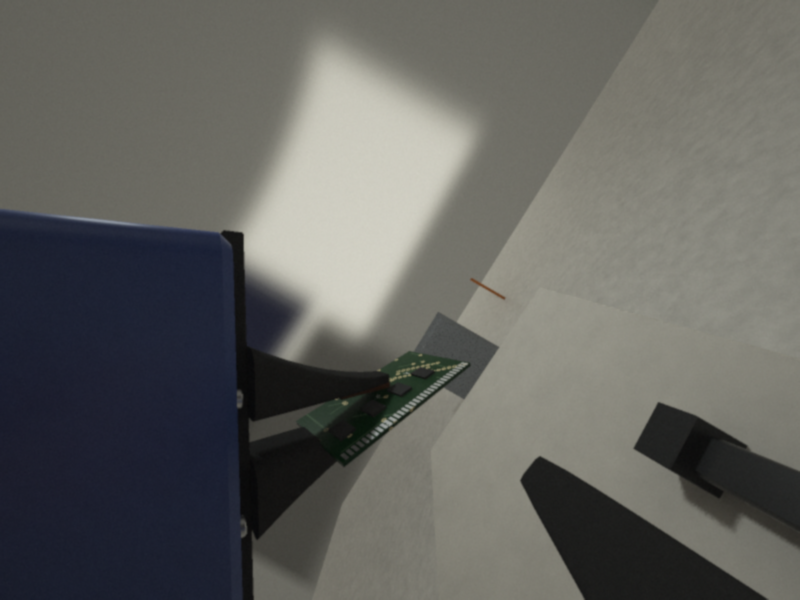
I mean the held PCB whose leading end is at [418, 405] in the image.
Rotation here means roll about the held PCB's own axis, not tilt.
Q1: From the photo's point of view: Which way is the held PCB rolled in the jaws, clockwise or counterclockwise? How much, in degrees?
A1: counterclockwise, 19 degrees
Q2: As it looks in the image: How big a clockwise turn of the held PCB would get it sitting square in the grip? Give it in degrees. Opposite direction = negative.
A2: +19
